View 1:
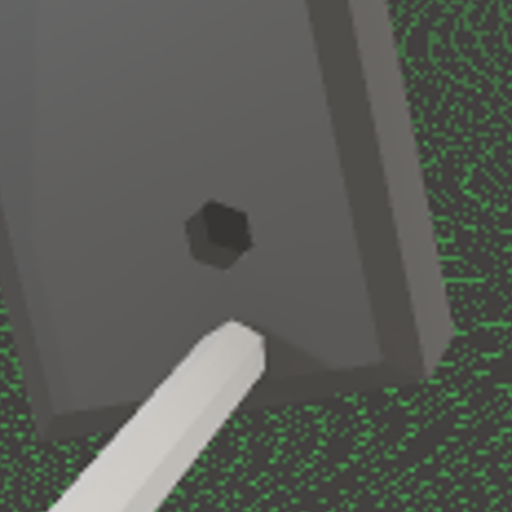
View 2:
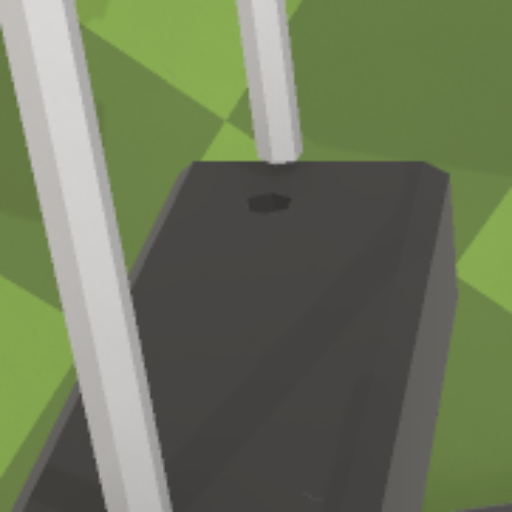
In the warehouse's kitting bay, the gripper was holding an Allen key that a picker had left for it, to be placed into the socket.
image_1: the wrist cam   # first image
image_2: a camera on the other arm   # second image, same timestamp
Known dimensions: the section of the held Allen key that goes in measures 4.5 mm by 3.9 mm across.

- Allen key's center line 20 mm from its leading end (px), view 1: (167, 434)

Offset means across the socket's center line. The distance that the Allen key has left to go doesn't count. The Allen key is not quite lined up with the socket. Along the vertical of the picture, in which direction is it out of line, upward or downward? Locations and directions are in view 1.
Downward

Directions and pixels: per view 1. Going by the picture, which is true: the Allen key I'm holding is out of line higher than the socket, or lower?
lower
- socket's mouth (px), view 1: (218, 235)
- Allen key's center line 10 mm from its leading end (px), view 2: (267, 56)

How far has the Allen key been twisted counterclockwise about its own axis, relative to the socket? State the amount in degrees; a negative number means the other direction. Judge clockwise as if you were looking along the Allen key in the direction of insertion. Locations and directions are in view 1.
-10

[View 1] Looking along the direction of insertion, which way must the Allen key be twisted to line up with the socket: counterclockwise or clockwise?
counterclockwise
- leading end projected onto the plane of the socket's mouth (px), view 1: (240, 346)
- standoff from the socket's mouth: 0.15 cm
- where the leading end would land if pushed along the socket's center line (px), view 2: (282, 171)
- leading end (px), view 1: (235, 351)

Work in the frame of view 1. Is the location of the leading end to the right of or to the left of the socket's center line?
right
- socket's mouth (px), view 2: (267, 203)
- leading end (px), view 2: (280, 157)
